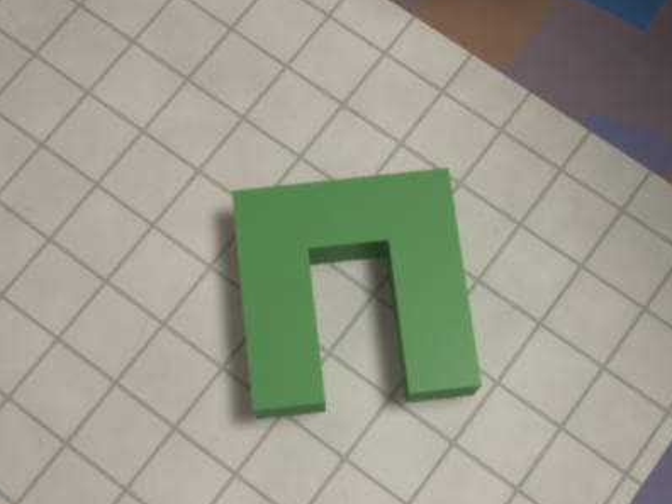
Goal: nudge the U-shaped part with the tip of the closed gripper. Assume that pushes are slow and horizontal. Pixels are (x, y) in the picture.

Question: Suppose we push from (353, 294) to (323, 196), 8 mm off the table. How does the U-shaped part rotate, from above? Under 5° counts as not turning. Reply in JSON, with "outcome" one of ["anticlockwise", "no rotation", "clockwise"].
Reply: {"outcome": "no rotation"}
